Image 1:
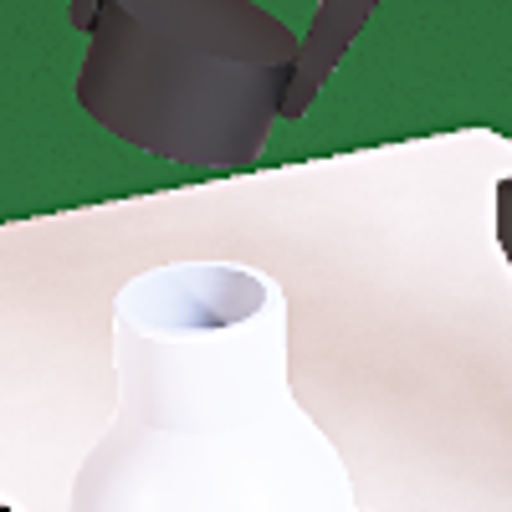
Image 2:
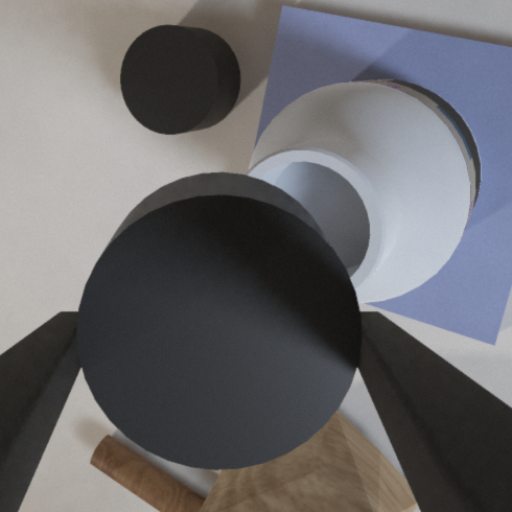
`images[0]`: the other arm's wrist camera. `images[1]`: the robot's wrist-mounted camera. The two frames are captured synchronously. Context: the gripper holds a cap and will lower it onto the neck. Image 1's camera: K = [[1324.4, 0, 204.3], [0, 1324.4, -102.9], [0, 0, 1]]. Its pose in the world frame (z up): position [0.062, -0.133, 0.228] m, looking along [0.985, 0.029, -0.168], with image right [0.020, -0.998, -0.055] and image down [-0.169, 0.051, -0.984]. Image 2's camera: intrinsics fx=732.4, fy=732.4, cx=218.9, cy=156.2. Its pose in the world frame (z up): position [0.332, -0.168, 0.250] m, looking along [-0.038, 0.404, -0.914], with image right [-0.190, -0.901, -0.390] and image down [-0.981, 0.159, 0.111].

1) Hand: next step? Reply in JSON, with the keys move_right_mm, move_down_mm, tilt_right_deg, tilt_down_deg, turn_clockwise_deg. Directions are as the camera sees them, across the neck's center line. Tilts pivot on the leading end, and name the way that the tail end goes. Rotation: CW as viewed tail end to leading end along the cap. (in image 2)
{"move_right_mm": 2.8, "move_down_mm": -2.4, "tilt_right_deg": -23, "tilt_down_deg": 0, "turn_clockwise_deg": 0}
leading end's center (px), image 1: (169, 114)
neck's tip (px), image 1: (197, 296)
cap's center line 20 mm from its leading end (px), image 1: (203, 22)
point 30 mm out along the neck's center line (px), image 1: (188, 153)
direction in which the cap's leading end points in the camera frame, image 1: [-0.33, 0.91, 0.24]
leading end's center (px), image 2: (219, 287)
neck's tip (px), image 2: (303, 227)
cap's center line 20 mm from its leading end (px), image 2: (219, 331)
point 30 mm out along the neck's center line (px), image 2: (253, 262)
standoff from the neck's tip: 38.6 mm
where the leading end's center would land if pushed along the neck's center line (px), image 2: (290, 237)
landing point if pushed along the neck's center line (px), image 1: (180, 301)

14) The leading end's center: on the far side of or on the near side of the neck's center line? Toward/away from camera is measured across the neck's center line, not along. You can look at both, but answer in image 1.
near side
